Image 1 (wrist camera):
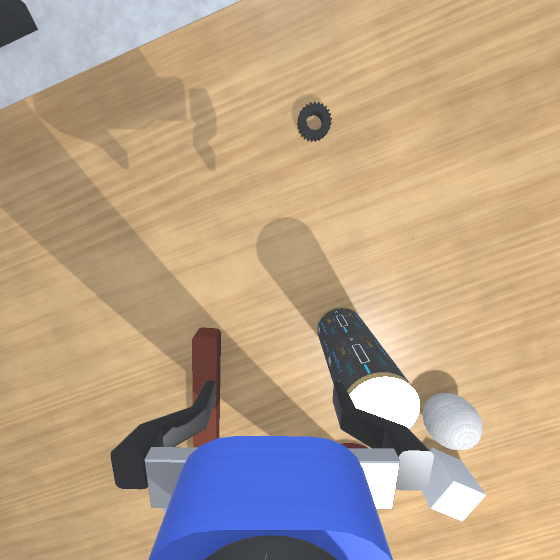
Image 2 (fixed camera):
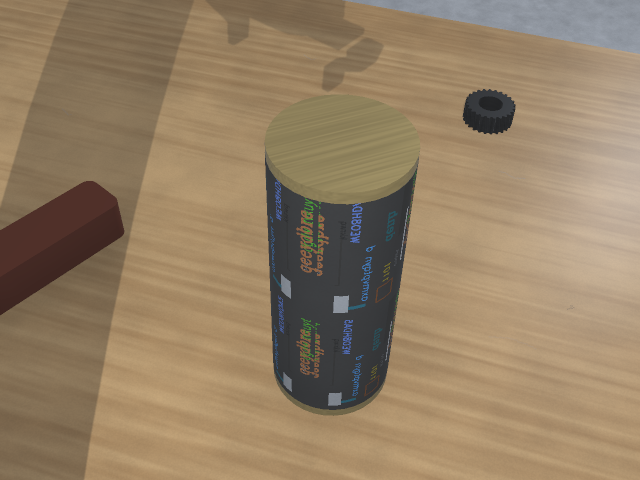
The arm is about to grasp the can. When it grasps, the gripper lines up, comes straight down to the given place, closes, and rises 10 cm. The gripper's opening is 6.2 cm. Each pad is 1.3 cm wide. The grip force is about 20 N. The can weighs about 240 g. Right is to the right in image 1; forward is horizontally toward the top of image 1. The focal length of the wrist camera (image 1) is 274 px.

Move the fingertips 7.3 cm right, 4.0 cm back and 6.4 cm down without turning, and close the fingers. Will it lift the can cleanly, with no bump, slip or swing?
Yes

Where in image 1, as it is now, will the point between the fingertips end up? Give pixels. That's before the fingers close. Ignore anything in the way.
[367, 382]

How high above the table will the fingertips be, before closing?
10.5 cm

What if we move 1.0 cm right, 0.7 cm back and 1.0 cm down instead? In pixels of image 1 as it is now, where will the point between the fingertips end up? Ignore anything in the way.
[292, 391]

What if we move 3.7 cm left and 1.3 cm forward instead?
[201, 370]

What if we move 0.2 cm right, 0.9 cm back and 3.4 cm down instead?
[278, 370]

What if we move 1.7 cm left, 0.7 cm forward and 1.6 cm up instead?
[237, 400]

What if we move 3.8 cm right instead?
[346, 391]

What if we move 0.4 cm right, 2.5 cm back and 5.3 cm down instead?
[280, 374]

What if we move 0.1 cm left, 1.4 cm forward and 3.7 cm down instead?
[273, 335]

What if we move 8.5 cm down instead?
[275, 324]
